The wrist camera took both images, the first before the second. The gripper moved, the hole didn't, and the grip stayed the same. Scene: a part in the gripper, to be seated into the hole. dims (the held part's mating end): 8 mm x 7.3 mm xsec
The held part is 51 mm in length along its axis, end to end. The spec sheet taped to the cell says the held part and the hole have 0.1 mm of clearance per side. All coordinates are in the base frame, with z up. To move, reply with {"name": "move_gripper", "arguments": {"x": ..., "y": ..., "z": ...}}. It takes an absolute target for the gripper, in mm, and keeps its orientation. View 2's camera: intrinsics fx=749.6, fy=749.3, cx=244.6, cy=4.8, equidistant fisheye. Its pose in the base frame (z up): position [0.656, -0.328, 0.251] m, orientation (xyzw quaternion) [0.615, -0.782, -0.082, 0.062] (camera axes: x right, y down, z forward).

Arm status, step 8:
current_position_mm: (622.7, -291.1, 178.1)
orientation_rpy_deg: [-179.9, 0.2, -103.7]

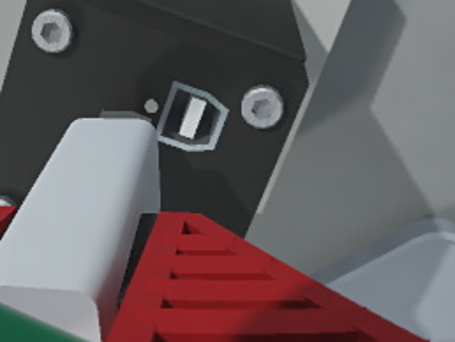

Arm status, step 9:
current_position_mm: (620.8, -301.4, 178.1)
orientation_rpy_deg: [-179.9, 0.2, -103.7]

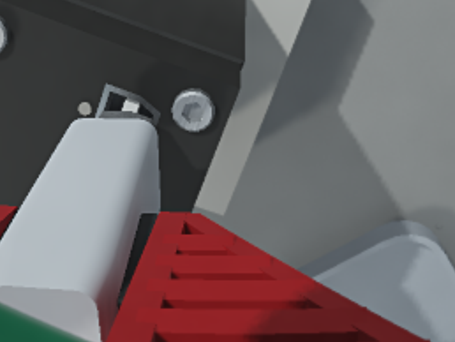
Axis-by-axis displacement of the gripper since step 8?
(-1.9, -10.3, 0.0)
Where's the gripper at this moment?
(620.8, -301.4, 178.1)
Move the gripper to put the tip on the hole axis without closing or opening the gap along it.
{"name": "move_gripper", "arguments": {"x": 621.5, "y": -300.5, "z": 178.1}}
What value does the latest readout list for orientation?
[-179.9, 0.2, -103.7]
